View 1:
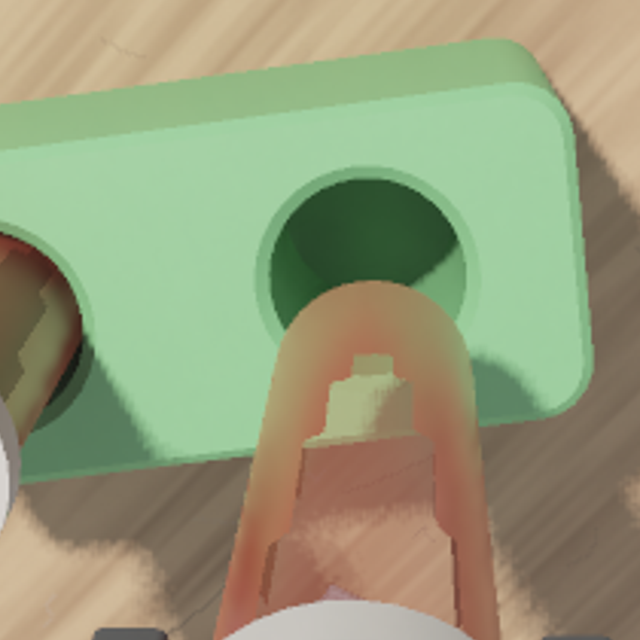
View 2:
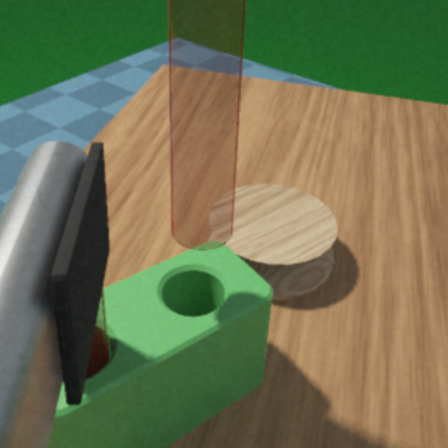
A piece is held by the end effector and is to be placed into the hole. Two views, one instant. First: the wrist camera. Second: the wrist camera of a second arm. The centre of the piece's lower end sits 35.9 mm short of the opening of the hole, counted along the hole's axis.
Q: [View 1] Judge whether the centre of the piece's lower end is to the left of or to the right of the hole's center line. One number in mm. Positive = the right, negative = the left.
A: 1.0

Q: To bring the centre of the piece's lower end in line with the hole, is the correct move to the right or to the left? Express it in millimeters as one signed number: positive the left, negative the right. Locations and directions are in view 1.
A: 1.0

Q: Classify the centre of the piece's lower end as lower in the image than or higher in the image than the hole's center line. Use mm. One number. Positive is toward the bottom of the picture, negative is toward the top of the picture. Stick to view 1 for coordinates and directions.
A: 4.6

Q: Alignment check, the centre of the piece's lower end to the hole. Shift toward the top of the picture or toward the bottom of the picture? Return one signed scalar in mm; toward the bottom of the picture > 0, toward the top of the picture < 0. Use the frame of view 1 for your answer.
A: -4.6

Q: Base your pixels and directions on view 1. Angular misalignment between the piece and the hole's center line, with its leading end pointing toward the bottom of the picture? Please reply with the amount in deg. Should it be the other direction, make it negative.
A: 0

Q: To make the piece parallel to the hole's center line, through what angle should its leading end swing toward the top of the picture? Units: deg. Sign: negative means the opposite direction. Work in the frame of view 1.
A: 0

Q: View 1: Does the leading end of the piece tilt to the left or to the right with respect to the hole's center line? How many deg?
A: 1° right

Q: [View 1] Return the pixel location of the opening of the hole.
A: (367, 281)

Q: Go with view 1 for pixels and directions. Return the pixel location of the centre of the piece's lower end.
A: (373, 377)

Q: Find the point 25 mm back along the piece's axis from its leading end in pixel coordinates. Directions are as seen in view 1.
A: (370, 434)

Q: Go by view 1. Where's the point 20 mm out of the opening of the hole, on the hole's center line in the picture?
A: (366, 313)

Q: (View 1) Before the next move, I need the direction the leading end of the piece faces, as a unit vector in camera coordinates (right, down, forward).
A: [0.02, -0.43, 0.90]

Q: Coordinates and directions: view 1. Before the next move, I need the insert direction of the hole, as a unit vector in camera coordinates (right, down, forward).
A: [0.01, -0.42, 0.91]

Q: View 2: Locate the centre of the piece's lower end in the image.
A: (202, 231)

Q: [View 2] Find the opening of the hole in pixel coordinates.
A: (193, 289)

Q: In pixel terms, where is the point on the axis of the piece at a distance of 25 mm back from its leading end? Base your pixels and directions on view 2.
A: (203, 181)

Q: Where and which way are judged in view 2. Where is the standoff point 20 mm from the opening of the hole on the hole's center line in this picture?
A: (194, 255)

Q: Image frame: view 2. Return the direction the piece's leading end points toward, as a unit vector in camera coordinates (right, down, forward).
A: [-0.04, 0.87, 0.50]

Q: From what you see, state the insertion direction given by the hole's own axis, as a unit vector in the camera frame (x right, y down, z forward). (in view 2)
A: [-0.05, 0.87, 0.49]

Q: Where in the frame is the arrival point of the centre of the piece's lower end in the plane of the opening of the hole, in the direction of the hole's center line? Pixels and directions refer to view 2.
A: (200, 295)

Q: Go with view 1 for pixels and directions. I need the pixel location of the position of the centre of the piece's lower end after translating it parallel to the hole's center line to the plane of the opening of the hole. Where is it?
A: (374, 313)

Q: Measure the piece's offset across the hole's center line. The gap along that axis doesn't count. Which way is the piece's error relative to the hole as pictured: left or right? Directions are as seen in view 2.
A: Right

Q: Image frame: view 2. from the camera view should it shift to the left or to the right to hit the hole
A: to the left
